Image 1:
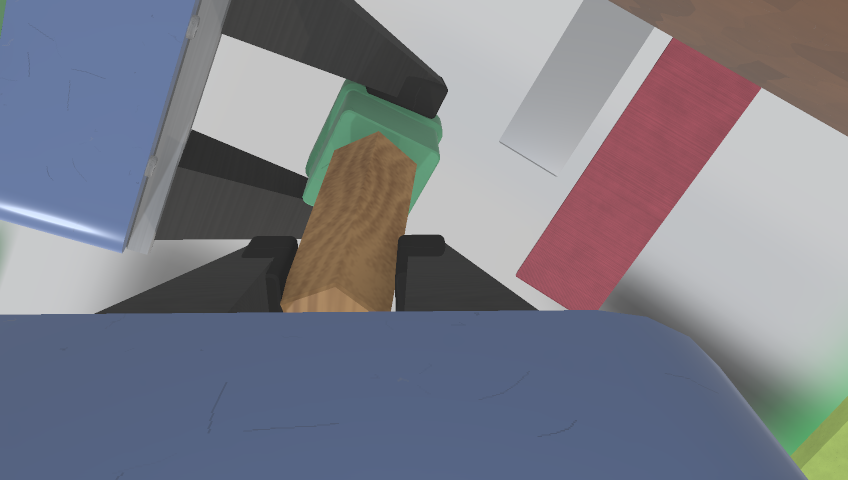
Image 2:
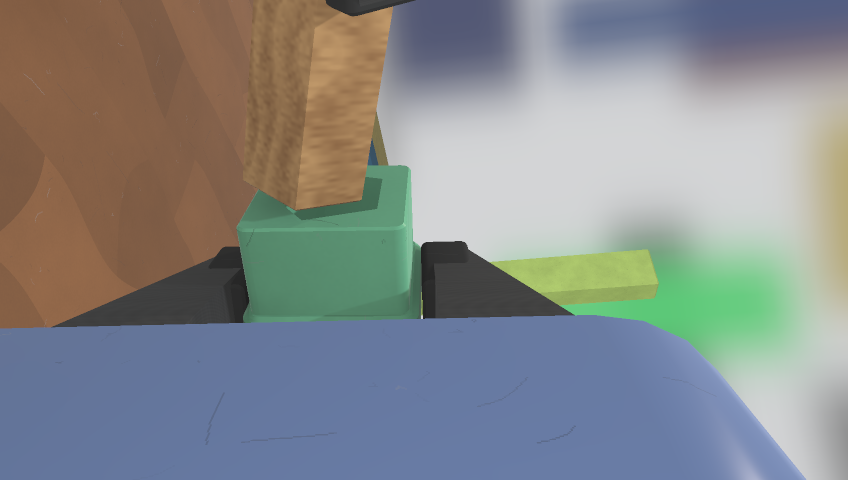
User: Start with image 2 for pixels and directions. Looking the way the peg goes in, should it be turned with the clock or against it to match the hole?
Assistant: With it
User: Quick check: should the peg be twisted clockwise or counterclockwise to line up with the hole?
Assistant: clockwise
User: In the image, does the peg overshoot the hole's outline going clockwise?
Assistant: No.
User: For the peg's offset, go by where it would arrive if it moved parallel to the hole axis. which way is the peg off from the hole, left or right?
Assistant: left
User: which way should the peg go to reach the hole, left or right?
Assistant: right
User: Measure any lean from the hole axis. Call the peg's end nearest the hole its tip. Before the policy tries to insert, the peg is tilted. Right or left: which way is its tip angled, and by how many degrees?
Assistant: Left, 12 degrees
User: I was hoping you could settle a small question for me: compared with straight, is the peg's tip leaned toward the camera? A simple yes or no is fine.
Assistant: No
